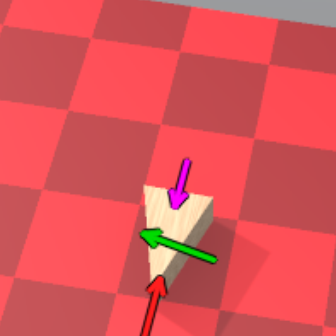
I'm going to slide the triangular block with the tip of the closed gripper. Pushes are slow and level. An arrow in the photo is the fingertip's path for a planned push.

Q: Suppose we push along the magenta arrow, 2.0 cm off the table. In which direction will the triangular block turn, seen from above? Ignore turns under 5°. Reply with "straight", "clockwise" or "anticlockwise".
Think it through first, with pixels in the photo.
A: The push goes from (187, 161) to (174, 206).
In the photo, it goes mostly down.
The center of mass is at (170, 233). Projected to the push's height, it's at (170, 226).
The push's line passes through the center of mass.
Pushing down, through the center of mass, slides it with almost no turn.
Answer: straight
